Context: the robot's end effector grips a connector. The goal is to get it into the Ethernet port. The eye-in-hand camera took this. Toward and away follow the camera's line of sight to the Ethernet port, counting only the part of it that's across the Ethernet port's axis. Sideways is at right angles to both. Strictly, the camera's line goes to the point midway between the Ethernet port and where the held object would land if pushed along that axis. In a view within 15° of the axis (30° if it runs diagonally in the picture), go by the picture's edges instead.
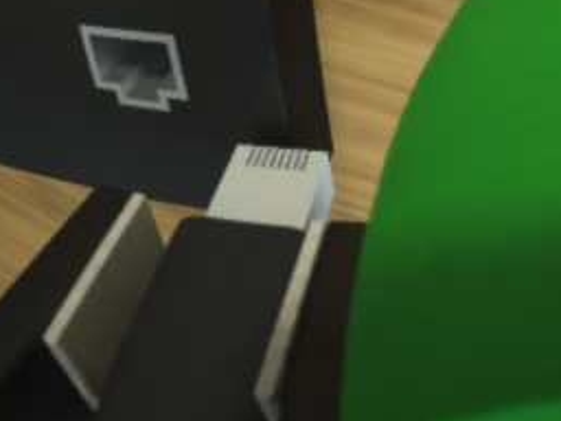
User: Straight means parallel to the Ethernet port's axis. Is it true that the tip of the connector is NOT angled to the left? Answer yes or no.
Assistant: no
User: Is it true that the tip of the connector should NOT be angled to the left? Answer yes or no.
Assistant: yes
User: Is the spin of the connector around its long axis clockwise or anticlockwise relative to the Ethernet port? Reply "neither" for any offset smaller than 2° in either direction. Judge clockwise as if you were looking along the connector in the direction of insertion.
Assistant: neither
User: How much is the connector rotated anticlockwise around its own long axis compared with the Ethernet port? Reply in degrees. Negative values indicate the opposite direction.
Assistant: 0
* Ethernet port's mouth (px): [132, 62]
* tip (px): [286, 167]
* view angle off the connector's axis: 45°
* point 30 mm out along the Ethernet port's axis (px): [5, 211]
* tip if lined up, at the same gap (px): [122, 73]
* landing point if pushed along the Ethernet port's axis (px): [292, 153]
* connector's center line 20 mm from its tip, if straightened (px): [238, 283]
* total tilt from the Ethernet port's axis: 2°
